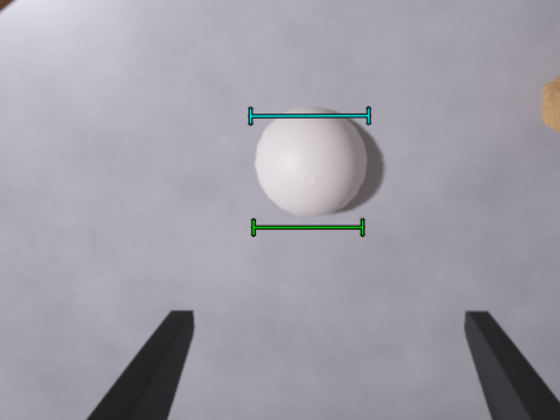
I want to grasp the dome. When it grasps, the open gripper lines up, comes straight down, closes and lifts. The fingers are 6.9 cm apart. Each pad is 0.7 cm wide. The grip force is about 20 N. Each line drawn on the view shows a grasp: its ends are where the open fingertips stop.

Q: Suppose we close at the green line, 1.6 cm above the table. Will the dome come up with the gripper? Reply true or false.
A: false
